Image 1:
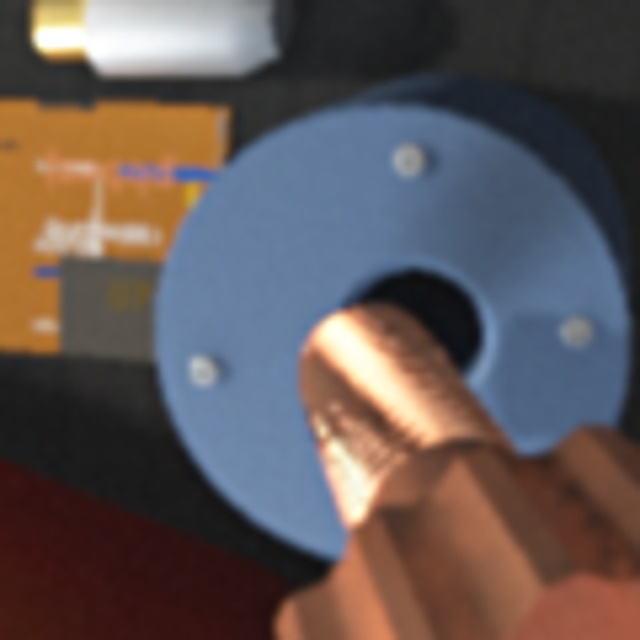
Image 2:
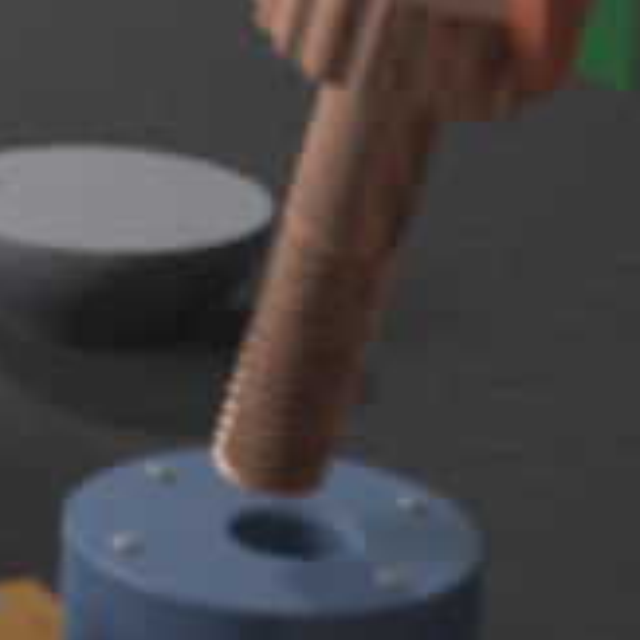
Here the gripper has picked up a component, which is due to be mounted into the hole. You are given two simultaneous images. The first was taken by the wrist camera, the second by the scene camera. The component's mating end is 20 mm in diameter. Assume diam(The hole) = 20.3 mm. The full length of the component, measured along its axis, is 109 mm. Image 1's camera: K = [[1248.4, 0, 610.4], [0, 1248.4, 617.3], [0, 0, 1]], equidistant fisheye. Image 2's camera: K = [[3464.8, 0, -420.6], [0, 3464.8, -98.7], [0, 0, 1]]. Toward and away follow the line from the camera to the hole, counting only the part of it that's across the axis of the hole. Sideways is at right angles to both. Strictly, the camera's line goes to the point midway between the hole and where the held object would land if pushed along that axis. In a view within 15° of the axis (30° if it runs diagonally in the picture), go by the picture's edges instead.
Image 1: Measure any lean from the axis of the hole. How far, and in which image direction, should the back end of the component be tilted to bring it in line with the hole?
17° to the left

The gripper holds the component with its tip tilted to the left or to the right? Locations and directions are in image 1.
The tip is tilted to the left.

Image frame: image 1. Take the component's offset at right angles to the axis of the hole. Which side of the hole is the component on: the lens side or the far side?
the far side

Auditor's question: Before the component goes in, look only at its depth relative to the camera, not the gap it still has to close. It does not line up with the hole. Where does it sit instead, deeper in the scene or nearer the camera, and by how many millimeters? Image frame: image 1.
Deeper in the scene, 4 mm

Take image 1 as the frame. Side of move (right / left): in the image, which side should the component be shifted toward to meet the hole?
Right

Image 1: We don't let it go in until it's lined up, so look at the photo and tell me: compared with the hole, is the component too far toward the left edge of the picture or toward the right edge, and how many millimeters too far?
Toward the left edge, 3 mm
